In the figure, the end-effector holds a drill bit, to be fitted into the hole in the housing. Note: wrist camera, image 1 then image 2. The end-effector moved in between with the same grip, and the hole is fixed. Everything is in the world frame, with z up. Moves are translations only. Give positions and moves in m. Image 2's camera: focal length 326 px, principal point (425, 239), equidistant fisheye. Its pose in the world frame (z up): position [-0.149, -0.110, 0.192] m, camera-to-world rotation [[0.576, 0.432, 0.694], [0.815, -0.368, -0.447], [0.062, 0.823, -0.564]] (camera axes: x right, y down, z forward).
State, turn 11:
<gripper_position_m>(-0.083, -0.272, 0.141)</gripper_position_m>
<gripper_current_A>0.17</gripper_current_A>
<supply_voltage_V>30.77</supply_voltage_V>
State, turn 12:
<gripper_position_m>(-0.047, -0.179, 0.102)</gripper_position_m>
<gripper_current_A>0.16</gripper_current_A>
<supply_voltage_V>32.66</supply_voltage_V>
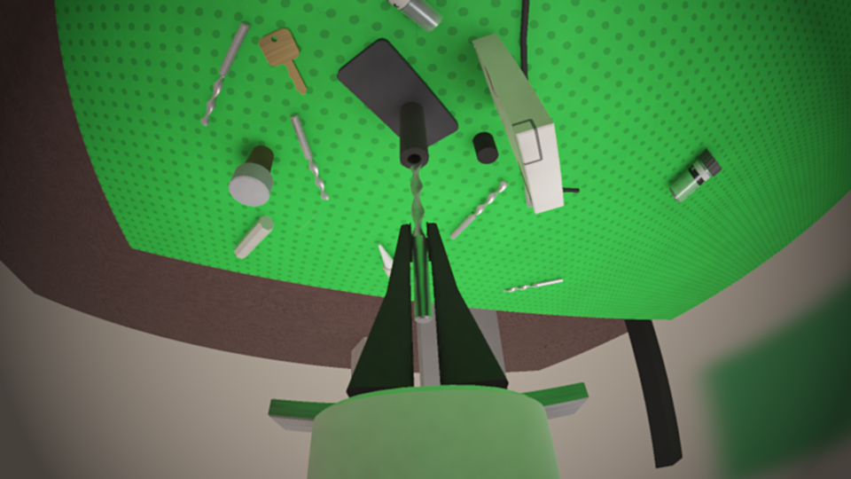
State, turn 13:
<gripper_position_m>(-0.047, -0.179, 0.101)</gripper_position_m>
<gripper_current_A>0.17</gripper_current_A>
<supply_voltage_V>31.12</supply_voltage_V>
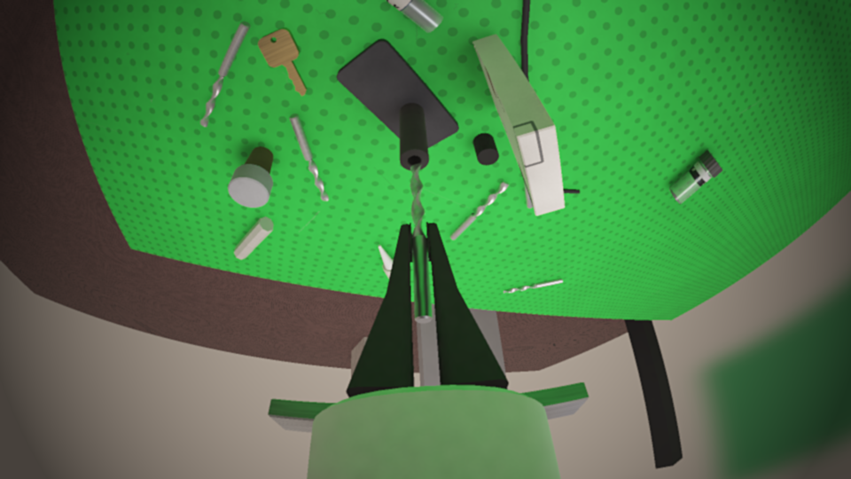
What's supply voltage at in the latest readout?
31.12 V
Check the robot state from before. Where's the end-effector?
(-0.047, -0.179, 0.101)
